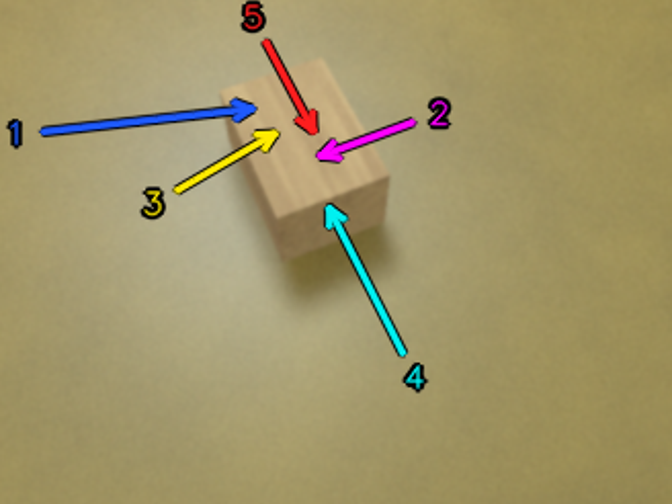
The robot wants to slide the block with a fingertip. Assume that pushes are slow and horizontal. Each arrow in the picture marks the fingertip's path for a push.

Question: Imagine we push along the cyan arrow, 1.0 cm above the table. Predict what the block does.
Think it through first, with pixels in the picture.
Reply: The push goes from (402, 353) to (329, 208).
In the picture, it goes mostly up.
The center of mass is at (302, 156).
The push's line passes through the center of mass.
Pushing up, through the center of mass, slides it with almost no turn.
Answer: It slides along with almost no turn.
